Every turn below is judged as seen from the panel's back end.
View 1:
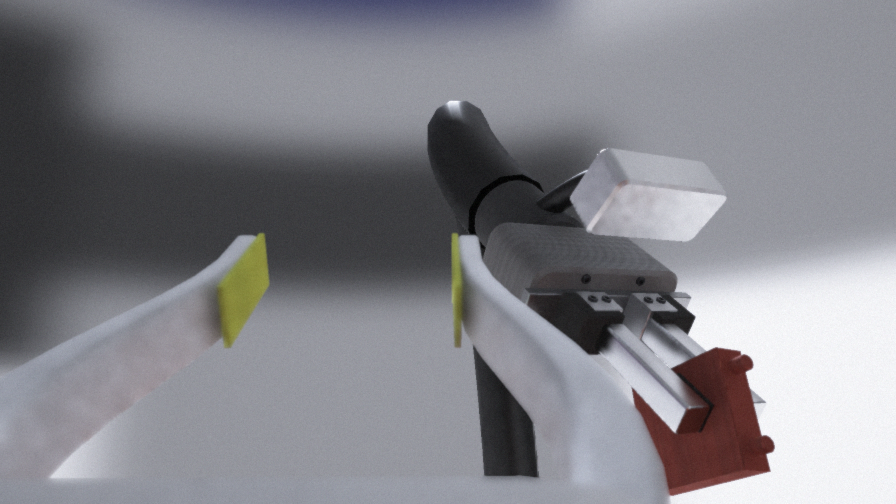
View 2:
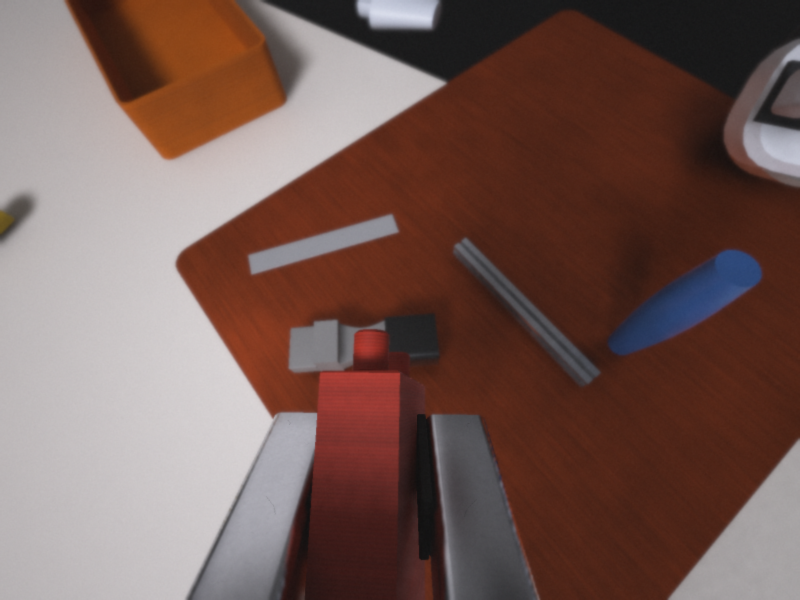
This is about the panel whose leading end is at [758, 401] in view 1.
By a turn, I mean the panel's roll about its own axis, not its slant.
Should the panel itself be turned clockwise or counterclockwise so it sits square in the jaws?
clockwise
